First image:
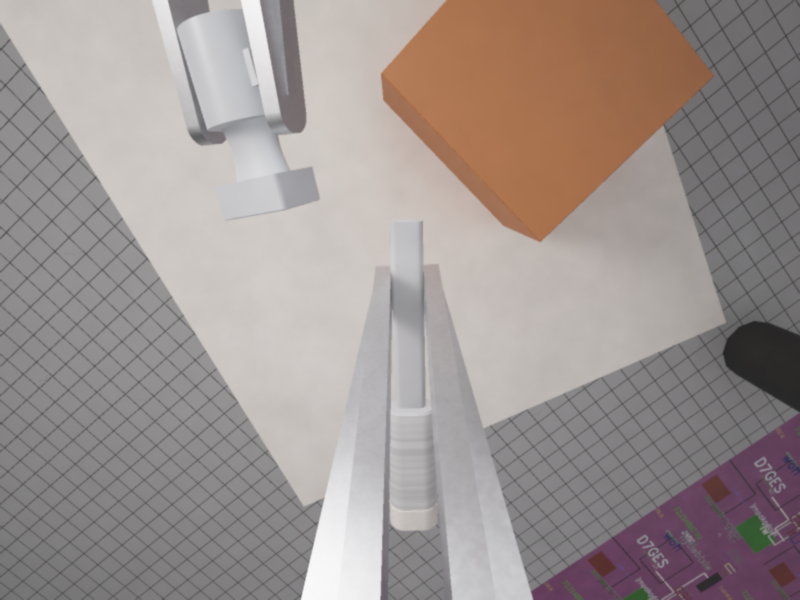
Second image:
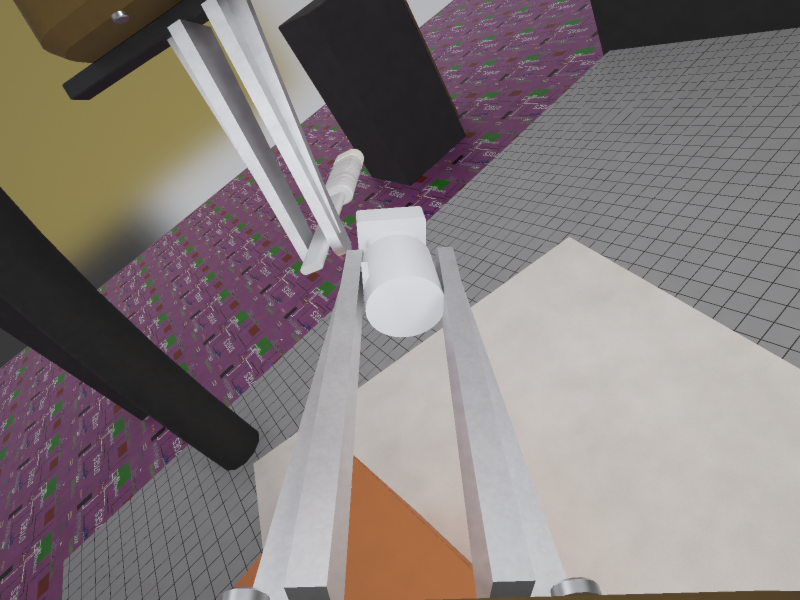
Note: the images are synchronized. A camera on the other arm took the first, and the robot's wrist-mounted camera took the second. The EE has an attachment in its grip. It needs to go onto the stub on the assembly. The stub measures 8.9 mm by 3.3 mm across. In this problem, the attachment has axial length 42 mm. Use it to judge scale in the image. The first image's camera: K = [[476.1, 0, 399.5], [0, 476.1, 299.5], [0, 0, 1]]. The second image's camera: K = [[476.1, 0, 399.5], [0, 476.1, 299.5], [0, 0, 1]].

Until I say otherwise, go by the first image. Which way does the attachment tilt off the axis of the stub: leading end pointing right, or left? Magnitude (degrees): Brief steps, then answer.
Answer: Leading end at (272, 210)
30 mm back along its center line: (237, 83)
If it were straight, that would be at (257, 79)
The difference has a component of 22.0 px left
At about 4.42 px/mm, that's 22.0 / 4.42 = 5.0 mm
Its back end leans asin(5.0 / 30) = 10° that way, so its leading end points right
Final answer: Right, 10 deg

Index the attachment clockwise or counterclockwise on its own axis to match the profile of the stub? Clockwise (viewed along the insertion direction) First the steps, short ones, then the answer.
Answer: Across its leading end, its midline runs from (243, 215) to (304, 204)
Matched to the stub, that would run from (233, 218) to (312, 202)
So it's rolled about 25° clockwise
Final answer: Counterclockwise

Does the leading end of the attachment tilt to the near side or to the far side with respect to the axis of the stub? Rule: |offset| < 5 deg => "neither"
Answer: neither
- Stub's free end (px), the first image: (405, 220)
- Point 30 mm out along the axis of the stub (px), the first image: (402, 96)
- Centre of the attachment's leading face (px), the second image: (389, 229)
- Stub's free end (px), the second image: (311, 268)
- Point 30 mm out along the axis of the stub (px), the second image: (291, 324)
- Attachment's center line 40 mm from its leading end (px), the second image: (404, 302)
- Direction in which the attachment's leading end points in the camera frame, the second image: [-0.11, -0.57, 0.81]
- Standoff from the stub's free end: 4.3 mm
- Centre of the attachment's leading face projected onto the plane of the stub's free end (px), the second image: (390, 222)
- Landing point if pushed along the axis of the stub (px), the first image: (274, 227)

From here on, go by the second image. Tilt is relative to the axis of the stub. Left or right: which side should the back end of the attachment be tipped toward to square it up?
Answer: Left

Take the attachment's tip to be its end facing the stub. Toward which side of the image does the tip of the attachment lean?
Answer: Left
